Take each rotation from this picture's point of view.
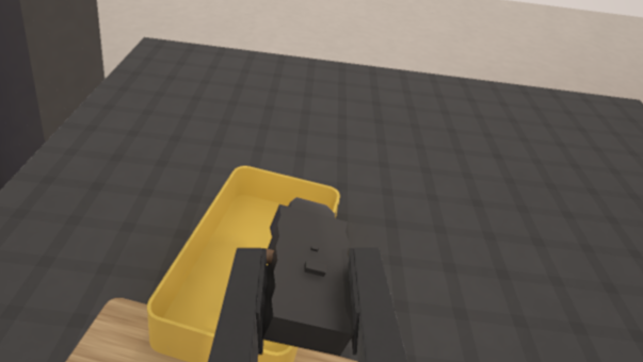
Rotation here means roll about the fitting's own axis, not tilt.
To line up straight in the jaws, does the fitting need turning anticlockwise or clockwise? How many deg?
anticlockwise, 19°

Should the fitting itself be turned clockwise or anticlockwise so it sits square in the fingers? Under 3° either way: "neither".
anticlockwise
